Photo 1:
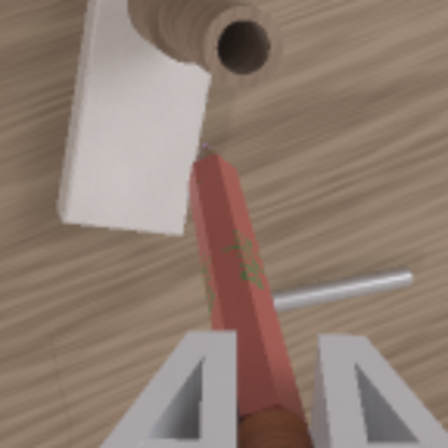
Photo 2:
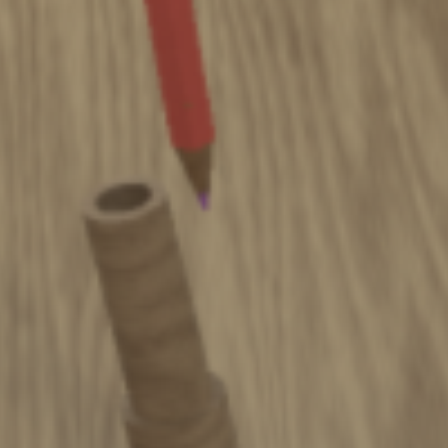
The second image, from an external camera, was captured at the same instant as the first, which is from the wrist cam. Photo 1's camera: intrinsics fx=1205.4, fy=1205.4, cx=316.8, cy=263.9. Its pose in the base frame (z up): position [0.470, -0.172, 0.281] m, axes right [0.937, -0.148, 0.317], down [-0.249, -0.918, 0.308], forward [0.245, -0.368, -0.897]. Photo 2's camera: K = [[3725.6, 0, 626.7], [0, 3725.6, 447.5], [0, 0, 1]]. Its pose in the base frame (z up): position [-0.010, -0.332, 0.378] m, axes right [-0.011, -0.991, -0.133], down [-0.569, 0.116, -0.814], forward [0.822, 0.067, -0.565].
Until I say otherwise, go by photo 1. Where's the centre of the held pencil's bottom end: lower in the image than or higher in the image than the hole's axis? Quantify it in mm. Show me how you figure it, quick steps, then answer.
Leading end at (205,146), hole at (243,47)
Gap along the axis ≈ 2.2 mm
Pushed straight in, it lands at (202,143)
Its miss has a component of 93.1 px toward the bottom of the picture
Scale that way ≈ 5.63 px/mm
Offset = 93.1 / 5.63 = 16.5 mm
=> 16.5 mm lower
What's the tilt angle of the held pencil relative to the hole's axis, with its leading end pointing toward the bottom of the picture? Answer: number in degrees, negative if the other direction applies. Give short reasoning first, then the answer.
Leading end at (205,146)
50 mm back along its center line: (231,264)
If it were straight, that would be at (289,225)
The difference has a component of 35.0 px toward the bottom of the picture
At about 6.87 px/mm, that's 35.0 / 6.87 = 5.1 mm
Its back end leans asin(5.1 / 50) = 6° that way, so its leading end points toward the top of the picture
=> -6
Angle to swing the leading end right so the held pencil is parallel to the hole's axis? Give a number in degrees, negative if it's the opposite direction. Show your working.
Leading end at (205,146)
50 mm back along its center line: (231,264)
If it were straight, that would be at (289,225)
The difference has a component of 56.9 px left
At about 6.99 px/mm, that's 56.9 / 6.99 = 8.1 mm
Its back end leans asin(8.1 / 50) = 9° that way, so its leading end points right
=> -9
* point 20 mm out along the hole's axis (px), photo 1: (276,65)
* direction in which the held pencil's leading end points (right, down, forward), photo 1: [-0.16, -0.42, 0.90]
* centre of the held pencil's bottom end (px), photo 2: (205,208)
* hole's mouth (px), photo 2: (123,198)
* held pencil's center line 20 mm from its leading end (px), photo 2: (188,113)
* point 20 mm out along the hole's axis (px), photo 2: (97,92)
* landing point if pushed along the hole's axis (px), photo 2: (208,220)
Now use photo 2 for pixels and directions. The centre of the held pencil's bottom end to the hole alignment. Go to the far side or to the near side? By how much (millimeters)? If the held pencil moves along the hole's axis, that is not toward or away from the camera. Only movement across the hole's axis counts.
13.3 mm to the far side
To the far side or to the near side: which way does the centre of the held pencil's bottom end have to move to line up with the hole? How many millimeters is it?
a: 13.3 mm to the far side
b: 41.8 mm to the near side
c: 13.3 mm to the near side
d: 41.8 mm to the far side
a
